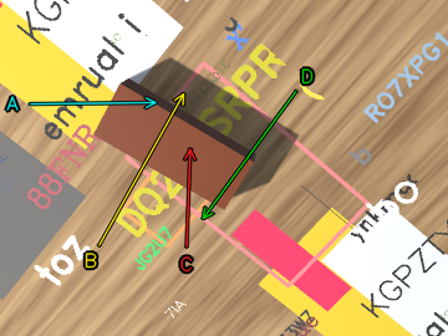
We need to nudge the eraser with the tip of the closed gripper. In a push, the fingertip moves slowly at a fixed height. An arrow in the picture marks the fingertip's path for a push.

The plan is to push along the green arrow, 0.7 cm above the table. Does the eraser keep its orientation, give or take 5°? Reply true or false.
false
